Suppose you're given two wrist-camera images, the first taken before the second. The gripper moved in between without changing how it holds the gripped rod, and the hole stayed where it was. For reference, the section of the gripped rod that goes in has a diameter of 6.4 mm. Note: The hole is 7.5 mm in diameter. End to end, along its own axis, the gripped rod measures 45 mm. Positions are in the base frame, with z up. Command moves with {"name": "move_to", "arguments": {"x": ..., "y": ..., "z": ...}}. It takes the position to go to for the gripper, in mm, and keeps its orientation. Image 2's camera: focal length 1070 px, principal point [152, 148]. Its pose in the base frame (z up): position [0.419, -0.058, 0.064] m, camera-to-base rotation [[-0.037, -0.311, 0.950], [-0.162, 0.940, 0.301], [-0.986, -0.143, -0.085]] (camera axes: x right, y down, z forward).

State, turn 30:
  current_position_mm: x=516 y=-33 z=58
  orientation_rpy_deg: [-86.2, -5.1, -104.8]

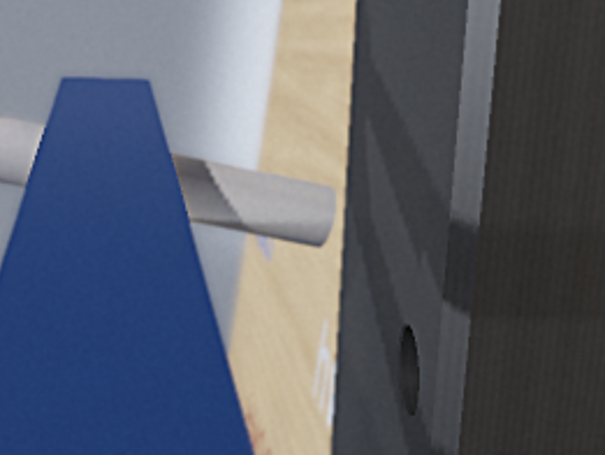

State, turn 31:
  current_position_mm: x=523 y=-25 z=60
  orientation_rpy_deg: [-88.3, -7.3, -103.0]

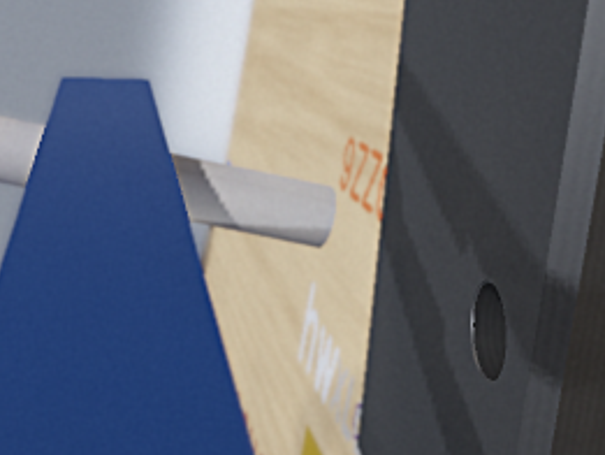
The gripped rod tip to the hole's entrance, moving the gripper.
{"name": "move_to", "arguments": {"x": 497, "y": -27, "z": 52}}
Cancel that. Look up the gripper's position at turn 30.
x=516 y=-33 z=58
